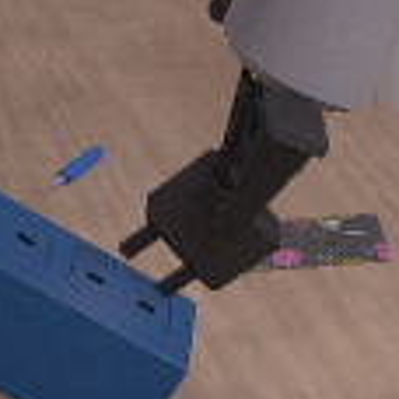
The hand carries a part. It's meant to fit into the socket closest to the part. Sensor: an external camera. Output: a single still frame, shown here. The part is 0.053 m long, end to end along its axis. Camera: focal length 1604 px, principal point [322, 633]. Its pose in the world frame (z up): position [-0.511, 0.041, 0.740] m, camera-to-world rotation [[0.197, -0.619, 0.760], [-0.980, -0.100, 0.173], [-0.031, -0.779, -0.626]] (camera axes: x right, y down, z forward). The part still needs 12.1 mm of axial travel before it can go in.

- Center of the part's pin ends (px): [142, 272]
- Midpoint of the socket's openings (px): [120, 292]
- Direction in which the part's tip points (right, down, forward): [-0.80, 0.46, 0.38]
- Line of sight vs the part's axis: 69.2°
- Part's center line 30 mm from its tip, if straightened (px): [180, 210]
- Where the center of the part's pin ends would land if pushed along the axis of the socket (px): [127, 296]
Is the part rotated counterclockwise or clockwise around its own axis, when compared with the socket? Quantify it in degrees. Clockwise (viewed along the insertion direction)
Counterclockwise, 5.8°
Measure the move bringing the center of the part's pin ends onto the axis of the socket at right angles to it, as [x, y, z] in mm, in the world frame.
[-0.2, 2.4, 1.6]
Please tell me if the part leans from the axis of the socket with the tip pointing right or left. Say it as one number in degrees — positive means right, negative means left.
-20.7
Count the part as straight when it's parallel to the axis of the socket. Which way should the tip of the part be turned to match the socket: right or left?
Right
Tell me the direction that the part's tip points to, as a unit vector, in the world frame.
[-0.15, 0.81, -0.57]
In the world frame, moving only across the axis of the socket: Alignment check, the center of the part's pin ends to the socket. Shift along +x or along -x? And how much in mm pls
Hard to tell from this view: somewhere between 3.0 mm -x and 11.0 mm +x. A closer look or another angle would help.
